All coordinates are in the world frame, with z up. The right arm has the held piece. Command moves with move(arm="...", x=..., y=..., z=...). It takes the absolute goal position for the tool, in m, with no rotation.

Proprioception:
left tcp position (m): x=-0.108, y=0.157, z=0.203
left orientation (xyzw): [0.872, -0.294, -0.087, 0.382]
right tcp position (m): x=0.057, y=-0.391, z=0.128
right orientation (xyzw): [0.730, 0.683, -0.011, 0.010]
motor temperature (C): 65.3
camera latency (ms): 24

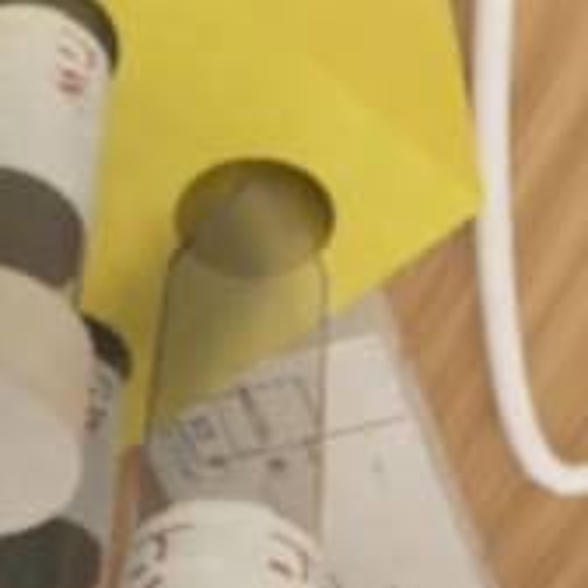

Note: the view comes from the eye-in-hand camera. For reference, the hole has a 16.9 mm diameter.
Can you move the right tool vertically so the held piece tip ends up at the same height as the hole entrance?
move(arm="right", x=0.057, y=-0.391, z=0.127)
